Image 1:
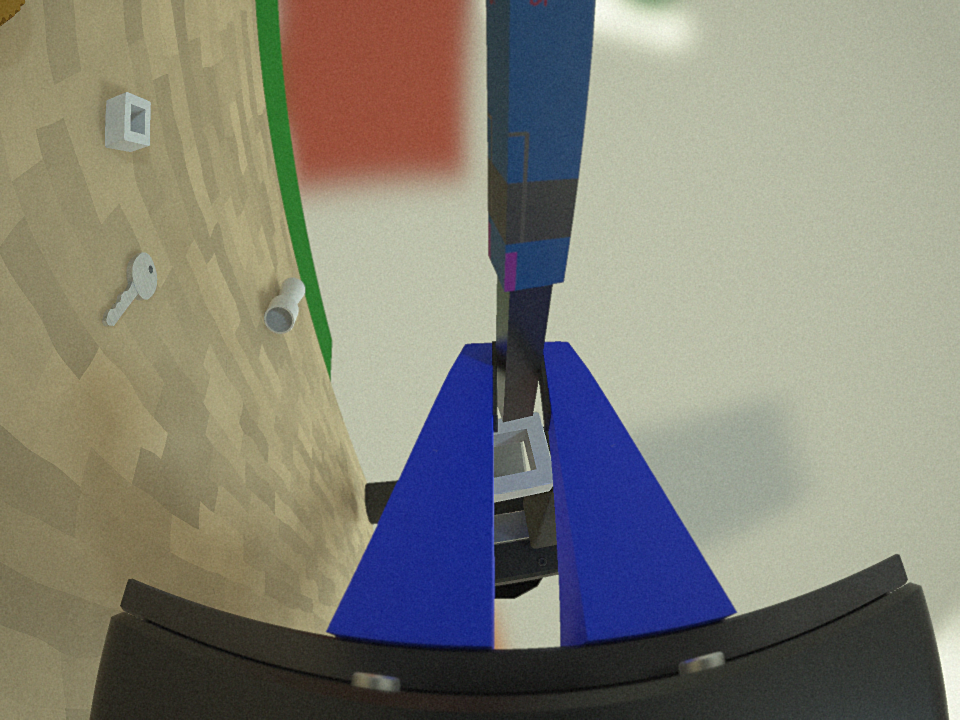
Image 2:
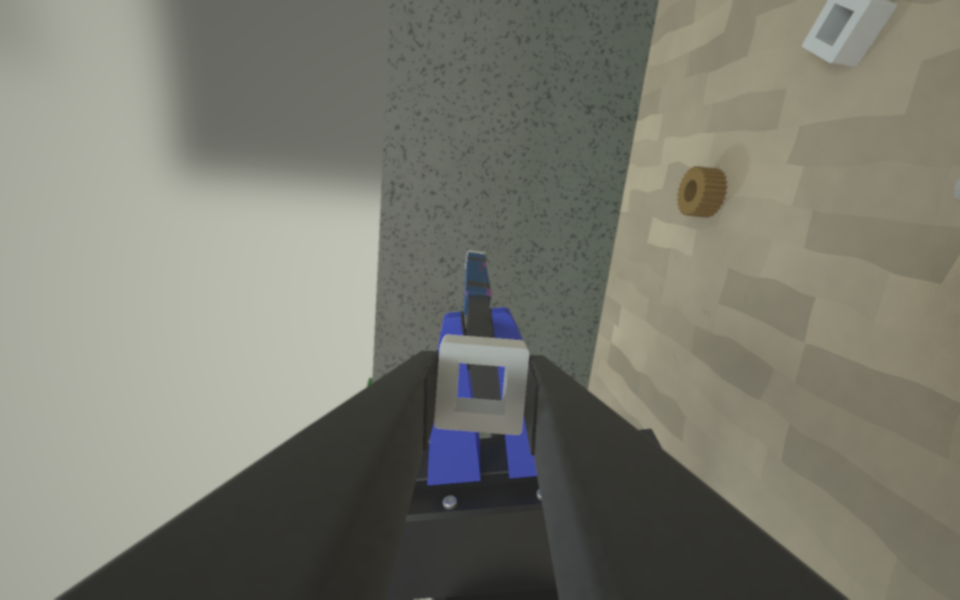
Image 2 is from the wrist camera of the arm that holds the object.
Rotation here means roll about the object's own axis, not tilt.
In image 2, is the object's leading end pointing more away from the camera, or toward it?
away
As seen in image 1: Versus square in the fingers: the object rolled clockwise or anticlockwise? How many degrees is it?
anticlockwise, 2°
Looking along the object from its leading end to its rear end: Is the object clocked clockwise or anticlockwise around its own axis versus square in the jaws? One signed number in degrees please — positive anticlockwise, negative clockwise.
+2
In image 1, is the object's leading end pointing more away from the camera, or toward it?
toward
